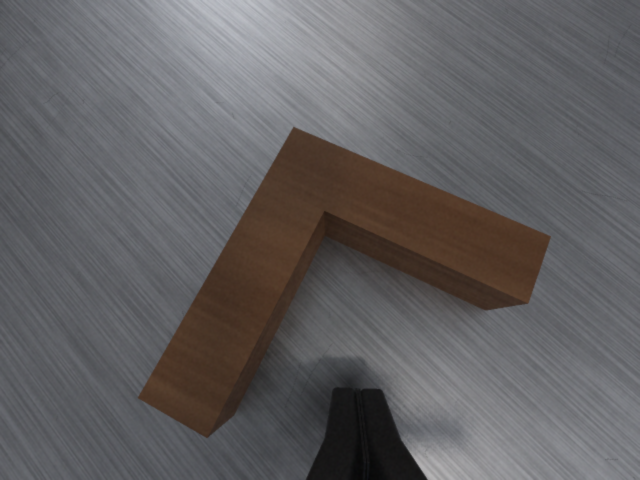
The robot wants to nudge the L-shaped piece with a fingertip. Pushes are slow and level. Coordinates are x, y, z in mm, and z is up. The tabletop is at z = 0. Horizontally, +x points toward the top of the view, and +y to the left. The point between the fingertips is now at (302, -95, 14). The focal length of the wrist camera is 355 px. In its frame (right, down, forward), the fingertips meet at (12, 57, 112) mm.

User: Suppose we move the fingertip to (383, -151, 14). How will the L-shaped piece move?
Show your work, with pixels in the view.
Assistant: The push goes from (356, 419) to (500, 184).
In the view, it goes mostly up.
The center of mass is at (330, 257).
The push's line passes right of the center of mass.
Pushing up, right of the center of mass, turns it counterclockwise.
Answer: It slides, and turns counterclockwise by about 40° (seen from above).

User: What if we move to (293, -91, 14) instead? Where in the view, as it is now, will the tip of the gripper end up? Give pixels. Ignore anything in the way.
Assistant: (346, 453)

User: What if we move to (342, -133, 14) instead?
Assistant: (465, 292)
